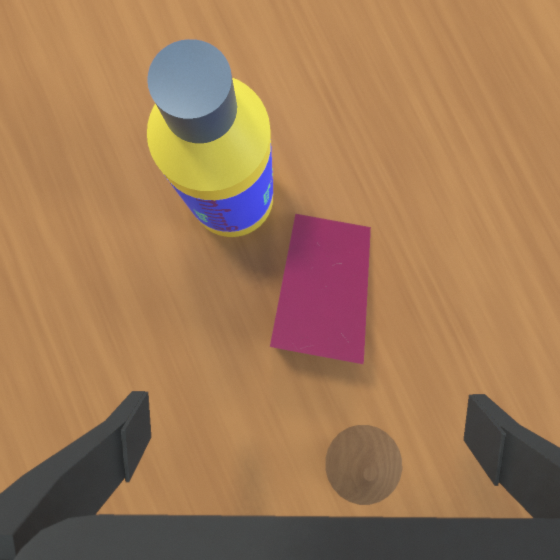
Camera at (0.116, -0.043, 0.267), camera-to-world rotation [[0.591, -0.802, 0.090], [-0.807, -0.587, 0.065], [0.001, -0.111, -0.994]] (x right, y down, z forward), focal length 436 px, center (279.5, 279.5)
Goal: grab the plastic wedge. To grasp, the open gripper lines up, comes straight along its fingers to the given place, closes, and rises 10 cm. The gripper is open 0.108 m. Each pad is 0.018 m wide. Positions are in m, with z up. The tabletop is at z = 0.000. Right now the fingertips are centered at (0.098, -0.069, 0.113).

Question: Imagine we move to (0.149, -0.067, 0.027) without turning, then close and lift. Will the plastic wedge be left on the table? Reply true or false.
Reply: false

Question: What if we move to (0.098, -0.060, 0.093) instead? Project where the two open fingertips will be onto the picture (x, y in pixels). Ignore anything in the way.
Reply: (149, 391) and (425, 393)

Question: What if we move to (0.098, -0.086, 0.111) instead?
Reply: (192, 444) and (505, 447)

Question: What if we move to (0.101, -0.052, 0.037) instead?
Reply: (171, 360) and (379, 362)

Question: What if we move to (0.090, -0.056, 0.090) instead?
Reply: (131, 398) and (404, 401)

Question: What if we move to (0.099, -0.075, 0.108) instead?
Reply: (170, 419) and (476, 422)
